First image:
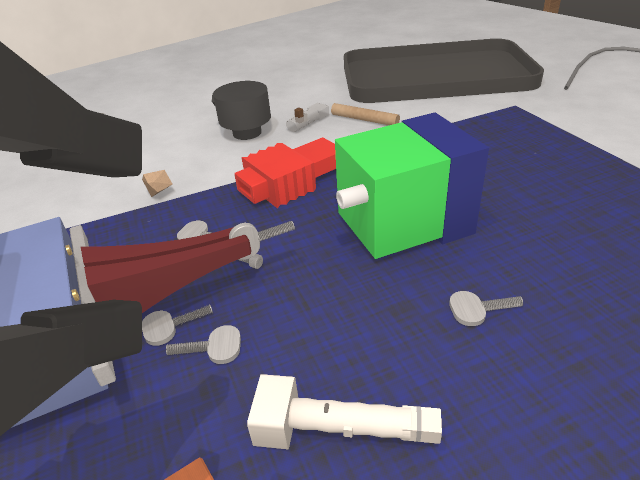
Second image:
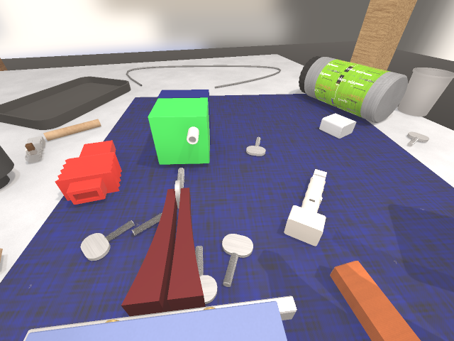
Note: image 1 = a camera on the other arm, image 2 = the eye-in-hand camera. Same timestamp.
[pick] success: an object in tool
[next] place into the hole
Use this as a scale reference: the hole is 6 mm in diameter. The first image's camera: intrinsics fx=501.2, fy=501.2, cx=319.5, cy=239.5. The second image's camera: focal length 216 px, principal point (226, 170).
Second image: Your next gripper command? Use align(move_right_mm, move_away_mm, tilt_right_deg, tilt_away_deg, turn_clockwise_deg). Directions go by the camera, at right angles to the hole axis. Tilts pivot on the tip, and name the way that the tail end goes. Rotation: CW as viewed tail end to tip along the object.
align(4.4, -14.2, -4, 1, 0)
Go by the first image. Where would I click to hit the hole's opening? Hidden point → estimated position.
(339, 200)
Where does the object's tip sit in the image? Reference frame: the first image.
(292, 225)
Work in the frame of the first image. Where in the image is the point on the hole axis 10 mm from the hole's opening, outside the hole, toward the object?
(321, 205)
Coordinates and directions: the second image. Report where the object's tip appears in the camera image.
(181, 170)
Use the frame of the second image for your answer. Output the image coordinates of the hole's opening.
(192, 139)
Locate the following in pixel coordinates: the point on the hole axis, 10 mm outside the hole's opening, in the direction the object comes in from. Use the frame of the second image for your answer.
(191, 146)
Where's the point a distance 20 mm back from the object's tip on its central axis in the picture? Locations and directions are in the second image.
(180, 187)
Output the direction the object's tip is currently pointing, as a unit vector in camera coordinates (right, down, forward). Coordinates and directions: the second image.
[-0.12, -0.62, 0.77]
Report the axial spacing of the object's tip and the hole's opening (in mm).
23.9
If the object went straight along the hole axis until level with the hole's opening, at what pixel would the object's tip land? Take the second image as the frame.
(184, 152)
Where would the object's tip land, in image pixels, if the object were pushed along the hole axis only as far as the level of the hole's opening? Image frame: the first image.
(334, 212)
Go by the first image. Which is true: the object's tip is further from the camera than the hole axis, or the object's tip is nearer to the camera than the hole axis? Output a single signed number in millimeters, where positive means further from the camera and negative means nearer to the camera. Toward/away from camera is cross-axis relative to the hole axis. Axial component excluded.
+13.8
